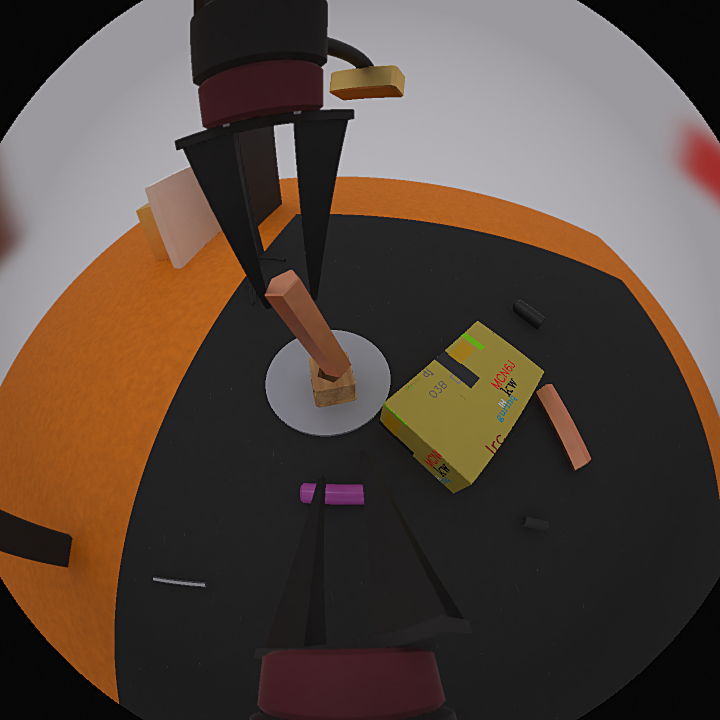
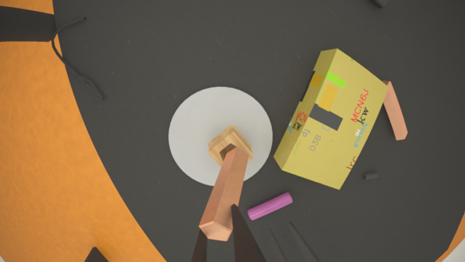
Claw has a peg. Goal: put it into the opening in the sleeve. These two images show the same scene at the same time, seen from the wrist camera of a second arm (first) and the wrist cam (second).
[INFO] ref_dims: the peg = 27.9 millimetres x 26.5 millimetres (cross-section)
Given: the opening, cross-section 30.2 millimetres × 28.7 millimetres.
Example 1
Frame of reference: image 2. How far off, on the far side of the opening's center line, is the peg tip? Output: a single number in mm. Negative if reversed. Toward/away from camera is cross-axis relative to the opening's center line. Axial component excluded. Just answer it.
-0.1
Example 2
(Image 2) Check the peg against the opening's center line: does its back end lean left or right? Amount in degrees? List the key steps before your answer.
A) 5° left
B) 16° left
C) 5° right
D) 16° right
Tip at (238, 156)
50 mm back along its center line: (230, 182)
If it were straight, that would be at (242, 175)
The difference has a component of 13.4 px left
At about 0.98 px/mm, that's 13.4 / 0.98 = 13.7 mm
Its back end leans asin(13.7 / 50) = 16° that way, so its tip points right
Final answer: B
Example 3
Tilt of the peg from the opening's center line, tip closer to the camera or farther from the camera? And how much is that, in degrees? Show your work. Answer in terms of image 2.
Tip at (238, 156)
50 mm back along its center line: (230, 182)
If it were straight, that would be at (242, 175)
The difference has a component of 6.5 px farther from the camera
At about 0.85 px/mm, that's 6.5 / 0.85 = 7.6 mm
Its back end leans asin(7.6 / 50) = 9° that way, so its tip points closer to the camera
Final answer: closer, 9°
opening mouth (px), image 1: (331, 370)
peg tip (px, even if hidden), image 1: (338, 366)
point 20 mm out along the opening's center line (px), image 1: (329, 358)
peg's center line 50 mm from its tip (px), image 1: (317, 336)
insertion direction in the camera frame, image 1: [-0.02, 0.61, 0.79]
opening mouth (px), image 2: (231, 154)
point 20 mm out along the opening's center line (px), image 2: (232, 161)
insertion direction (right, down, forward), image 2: [-0.06, -0.27, 0.96]
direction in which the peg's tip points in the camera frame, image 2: [0.18, -0.45, 0.87]
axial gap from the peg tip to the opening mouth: 9.2 mm
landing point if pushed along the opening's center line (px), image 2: (237, 153)
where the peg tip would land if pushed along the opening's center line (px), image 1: (338, 371)
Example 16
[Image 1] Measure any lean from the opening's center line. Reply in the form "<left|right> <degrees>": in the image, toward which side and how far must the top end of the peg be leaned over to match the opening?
right 18
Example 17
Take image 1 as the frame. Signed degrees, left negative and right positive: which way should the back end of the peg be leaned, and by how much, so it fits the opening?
+18°
